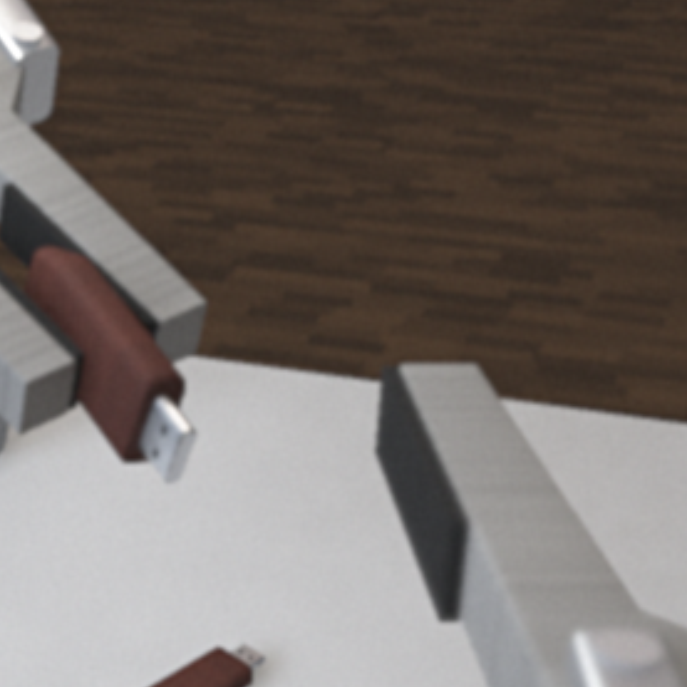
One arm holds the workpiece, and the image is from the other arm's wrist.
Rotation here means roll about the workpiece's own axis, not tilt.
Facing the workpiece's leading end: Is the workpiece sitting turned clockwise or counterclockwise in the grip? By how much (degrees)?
clockwise, 14 degrees
